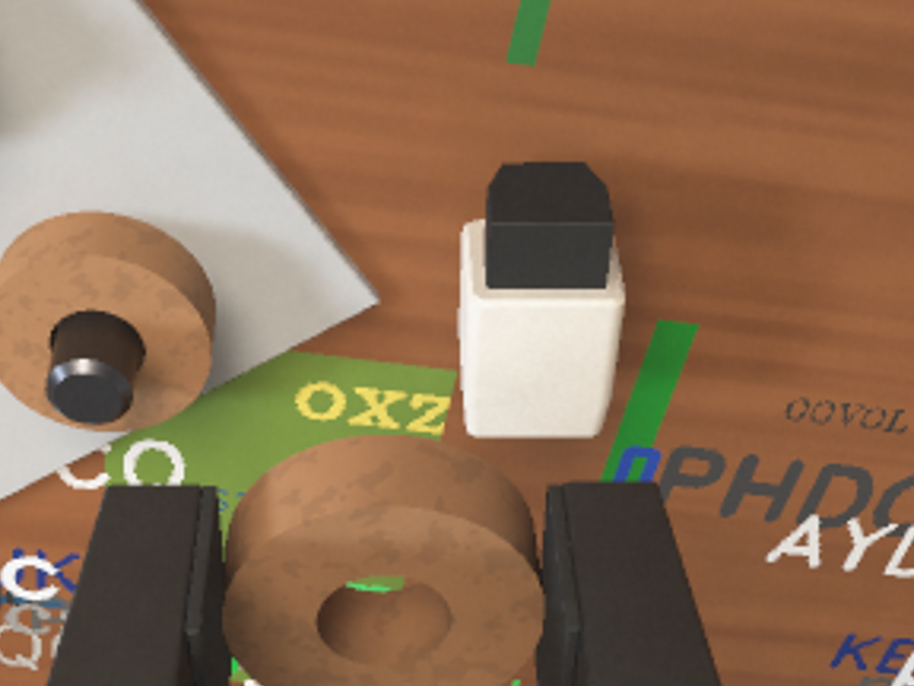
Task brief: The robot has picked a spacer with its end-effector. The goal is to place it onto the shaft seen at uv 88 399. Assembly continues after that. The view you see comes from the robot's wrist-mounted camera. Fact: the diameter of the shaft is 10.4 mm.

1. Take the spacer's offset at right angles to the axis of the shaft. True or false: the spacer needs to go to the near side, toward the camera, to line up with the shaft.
False

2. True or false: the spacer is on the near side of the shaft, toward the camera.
True

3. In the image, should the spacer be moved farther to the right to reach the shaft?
No

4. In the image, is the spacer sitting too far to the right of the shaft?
Yes
